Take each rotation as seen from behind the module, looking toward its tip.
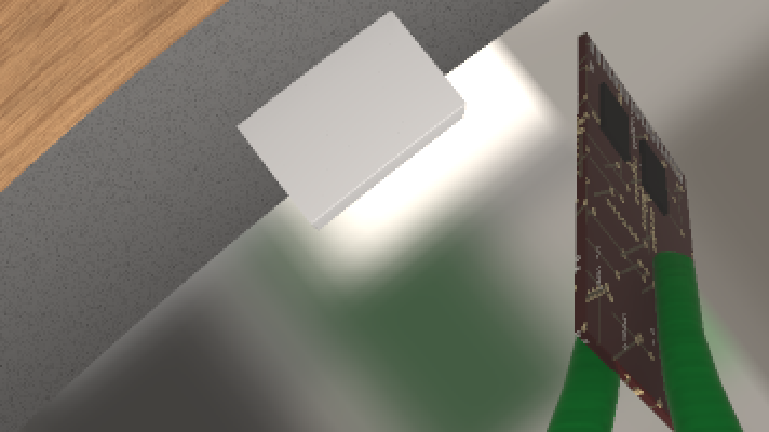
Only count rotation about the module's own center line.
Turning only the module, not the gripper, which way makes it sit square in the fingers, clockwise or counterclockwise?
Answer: clockwise
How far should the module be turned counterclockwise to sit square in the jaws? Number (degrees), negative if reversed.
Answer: -25
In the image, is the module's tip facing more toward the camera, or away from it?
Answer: away
